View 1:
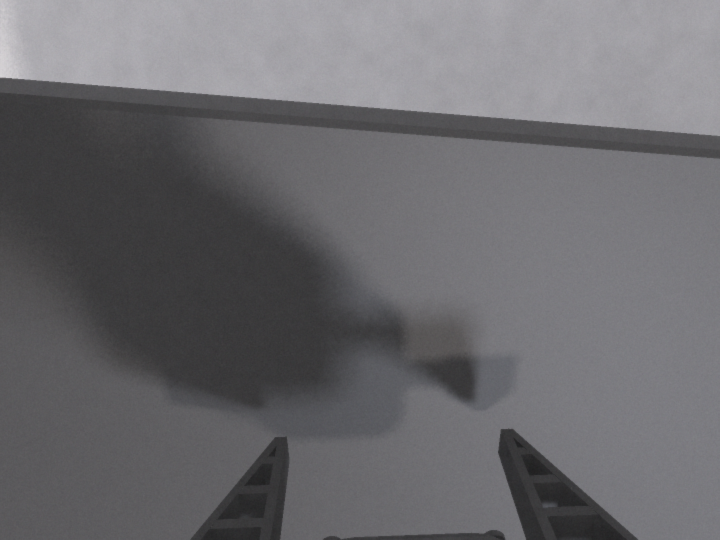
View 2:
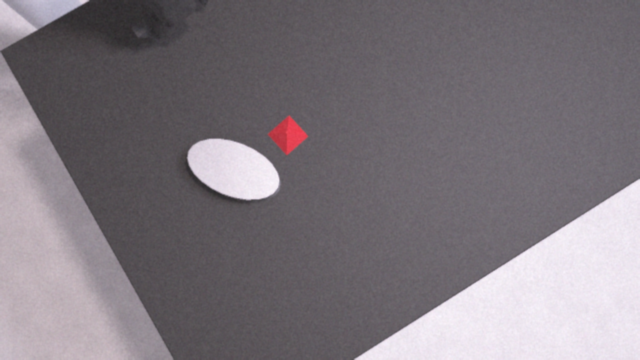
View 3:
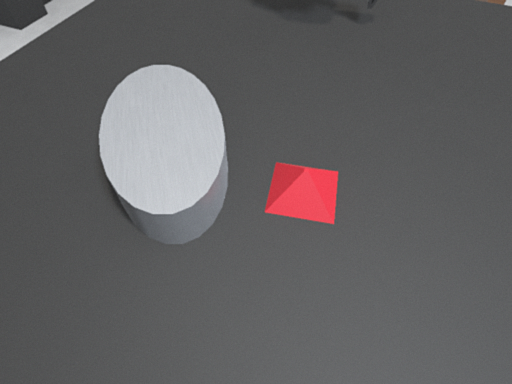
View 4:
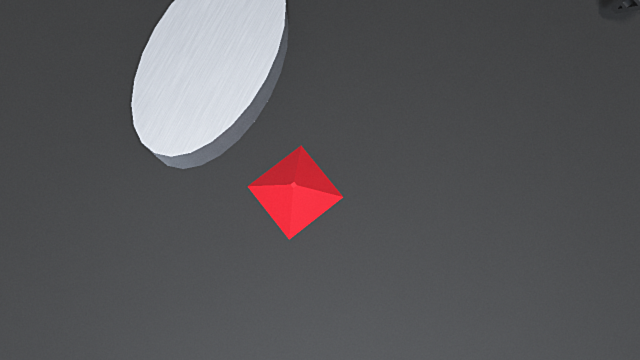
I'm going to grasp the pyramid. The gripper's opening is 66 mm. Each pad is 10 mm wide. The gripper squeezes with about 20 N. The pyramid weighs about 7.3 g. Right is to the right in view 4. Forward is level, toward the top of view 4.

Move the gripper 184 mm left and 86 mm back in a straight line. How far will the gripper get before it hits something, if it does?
About 147 mm
